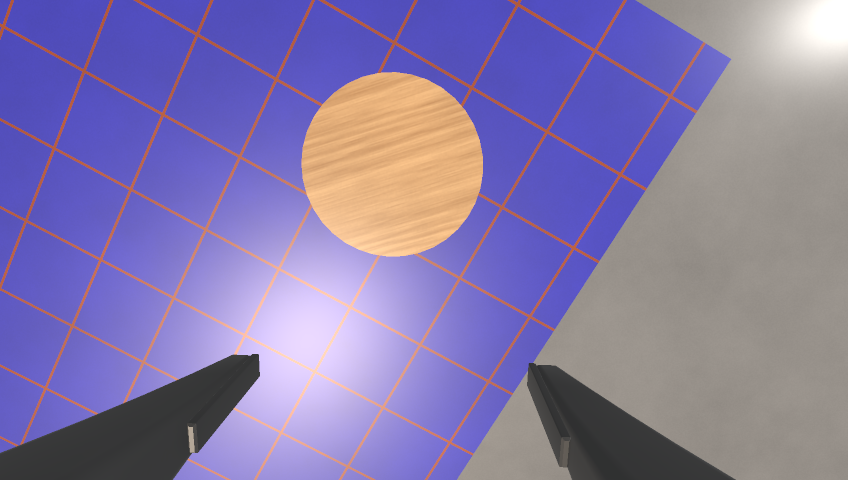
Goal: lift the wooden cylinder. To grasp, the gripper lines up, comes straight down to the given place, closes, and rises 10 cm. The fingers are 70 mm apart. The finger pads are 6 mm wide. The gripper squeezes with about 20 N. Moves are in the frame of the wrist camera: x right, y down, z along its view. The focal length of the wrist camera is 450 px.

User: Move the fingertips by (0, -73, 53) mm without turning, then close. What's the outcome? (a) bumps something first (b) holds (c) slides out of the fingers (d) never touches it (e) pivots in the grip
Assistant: b
